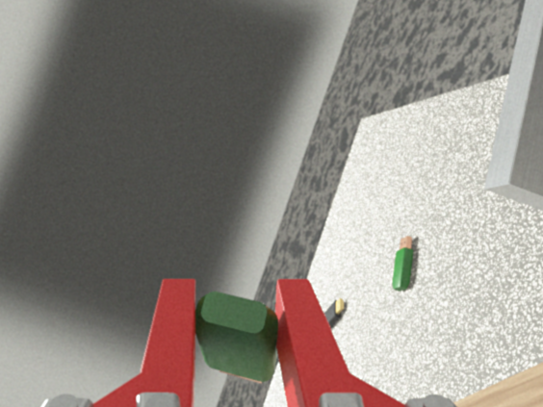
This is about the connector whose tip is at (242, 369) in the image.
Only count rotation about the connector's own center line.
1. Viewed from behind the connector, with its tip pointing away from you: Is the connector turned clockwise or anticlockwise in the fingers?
Clockwise
